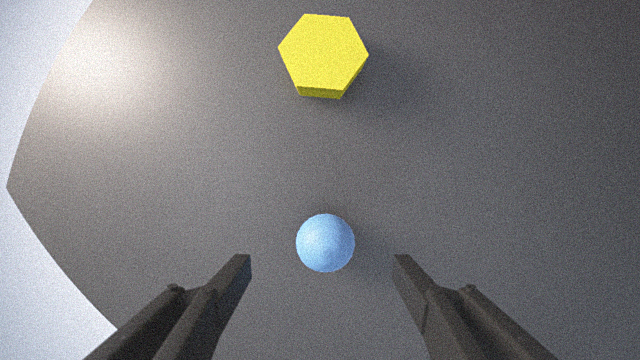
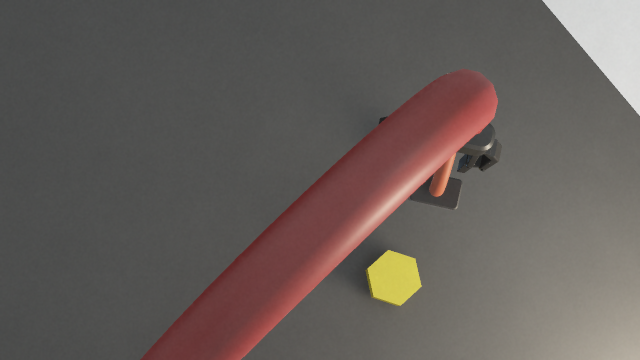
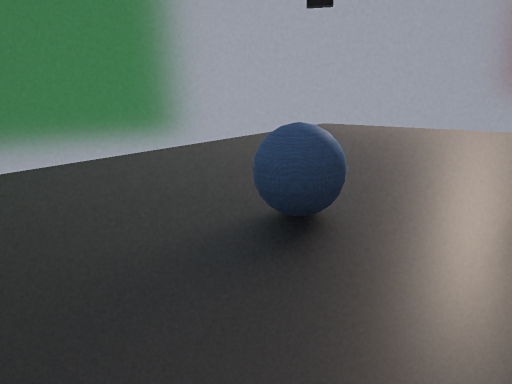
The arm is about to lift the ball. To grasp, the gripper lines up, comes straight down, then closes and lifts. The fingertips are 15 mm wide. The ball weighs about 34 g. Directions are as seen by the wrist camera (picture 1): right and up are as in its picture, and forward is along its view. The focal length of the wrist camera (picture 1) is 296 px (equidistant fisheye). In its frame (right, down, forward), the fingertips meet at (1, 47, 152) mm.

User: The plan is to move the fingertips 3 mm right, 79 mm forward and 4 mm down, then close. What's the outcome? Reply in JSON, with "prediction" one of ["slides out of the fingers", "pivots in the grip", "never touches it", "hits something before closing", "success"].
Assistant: {"prediction": "success"}

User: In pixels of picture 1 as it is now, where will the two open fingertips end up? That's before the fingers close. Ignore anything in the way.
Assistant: (277, 244) and (372, 244)

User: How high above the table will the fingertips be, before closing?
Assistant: 29 mm

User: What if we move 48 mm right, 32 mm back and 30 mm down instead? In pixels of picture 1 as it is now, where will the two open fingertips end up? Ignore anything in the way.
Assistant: (343, 348) and (490, 331)

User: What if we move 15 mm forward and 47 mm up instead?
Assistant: (255, 180) and (387, 180)

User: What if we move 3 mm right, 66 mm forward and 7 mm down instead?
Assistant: (274, 251) and (375, 251)

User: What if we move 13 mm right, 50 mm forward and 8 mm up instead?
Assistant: (285, 236) and (393, 235)

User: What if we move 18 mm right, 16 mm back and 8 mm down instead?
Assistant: (281, 292) and (432, 288)

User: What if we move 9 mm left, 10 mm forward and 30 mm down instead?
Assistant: (243, 308) and (370, 310)

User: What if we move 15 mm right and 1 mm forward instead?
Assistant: (279, 267) and (418, 265)

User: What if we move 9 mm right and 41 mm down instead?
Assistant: (270, 333) and (402, 331)
